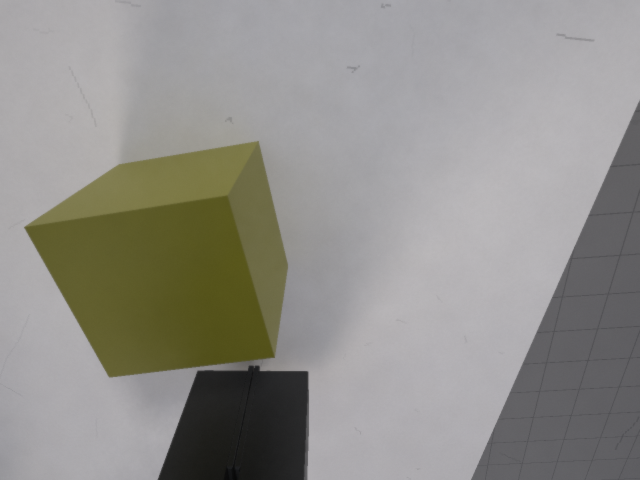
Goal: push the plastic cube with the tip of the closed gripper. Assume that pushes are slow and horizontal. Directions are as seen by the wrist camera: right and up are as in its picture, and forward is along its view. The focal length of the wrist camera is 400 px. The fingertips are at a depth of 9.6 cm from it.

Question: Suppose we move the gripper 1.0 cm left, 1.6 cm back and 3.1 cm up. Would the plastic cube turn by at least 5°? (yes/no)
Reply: yes
